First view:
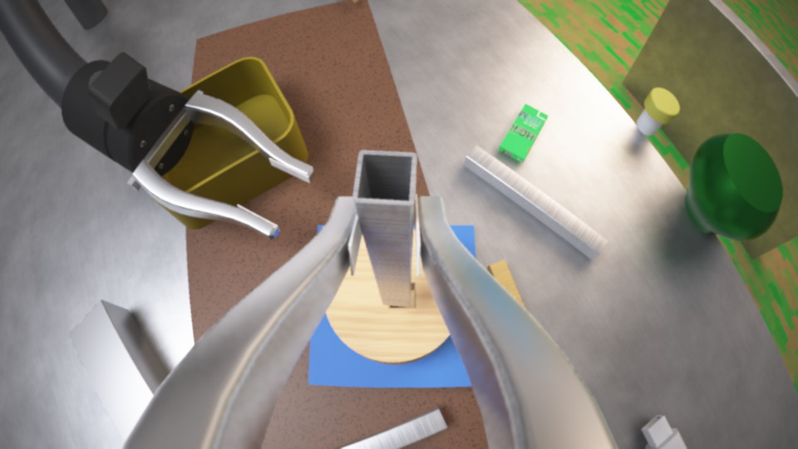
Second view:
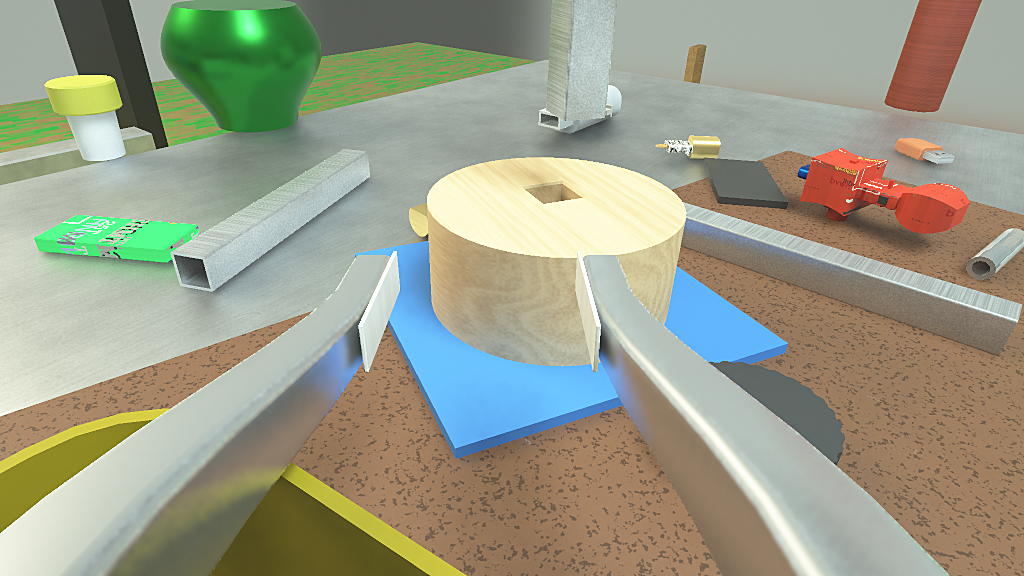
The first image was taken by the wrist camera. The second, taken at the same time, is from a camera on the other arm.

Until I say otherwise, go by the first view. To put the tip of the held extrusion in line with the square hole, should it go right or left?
Right
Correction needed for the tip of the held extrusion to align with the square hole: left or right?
Right
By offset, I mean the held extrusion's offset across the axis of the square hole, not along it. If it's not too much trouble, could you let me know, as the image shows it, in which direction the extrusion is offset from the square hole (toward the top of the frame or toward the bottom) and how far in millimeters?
Toward the bottom of the frame, 5 mm
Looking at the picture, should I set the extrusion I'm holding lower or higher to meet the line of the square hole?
higher
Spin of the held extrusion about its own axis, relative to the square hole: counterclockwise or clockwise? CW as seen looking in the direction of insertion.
Clockwise
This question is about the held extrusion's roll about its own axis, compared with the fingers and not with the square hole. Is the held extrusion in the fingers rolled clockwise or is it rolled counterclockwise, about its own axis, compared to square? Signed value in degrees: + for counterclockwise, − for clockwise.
-4
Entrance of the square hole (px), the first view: (402, 295)
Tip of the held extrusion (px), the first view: (396, 292)
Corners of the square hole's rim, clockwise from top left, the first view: (389, 282), (414, 282), (415, 307), (389, 307)
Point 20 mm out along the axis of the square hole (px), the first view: (401, 287)
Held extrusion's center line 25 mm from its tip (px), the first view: (395, 281)
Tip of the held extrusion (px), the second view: (574, 113)
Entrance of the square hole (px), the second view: (553, 191)
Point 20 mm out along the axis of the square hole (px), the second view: (557, 135)
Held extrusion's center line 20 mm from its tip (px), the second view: (580, 48)
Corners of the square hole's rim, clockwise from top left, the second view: (523, 187), (562, 181), (584, 196), (544, 203)
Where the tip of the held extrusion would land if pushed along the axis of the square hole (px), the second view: (568, 192)
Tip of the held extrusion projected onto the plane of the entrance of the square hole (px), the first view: (397, 302)
